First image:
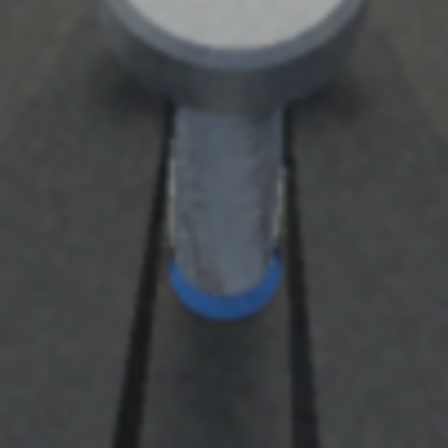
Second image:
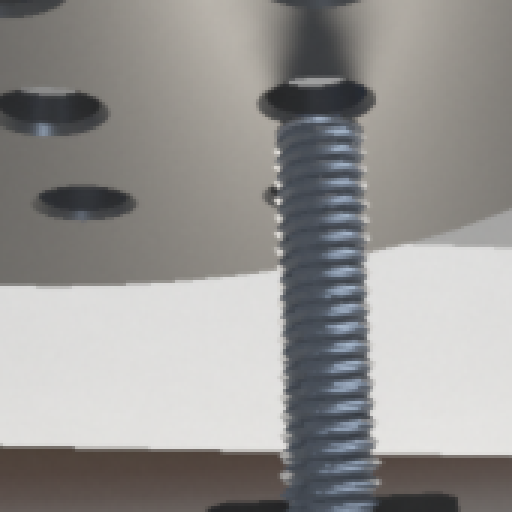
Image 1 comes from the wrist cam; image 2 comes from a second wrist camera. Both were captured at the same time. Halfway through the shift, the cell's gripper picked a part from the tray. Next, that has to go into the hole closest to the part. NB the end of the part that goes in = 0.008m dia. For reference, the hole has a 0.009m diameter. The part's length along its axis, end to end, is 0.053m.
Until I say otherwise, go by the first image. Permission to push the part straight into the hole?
Yes. It's lined up and straight, so slide it straight in.
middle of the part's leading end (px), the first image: (224, 252)
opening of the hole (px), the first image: (225, 263)
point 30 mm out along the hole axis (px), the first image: (224, 120)
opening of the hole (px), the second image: (317, 103)
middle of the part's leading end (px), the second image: (319, 129)
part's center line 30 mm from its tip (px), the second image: (331, 486)
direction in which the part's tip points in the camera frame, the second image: [-0.04, -0.90, 0.42]
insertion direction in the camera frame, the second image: [-0.06, -0.90, 0.43]
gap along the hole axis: 2 mm
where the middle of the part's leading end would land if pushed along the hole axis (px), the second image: (318, 103)
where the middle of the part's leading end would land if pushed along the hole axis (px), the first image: (224, 262)
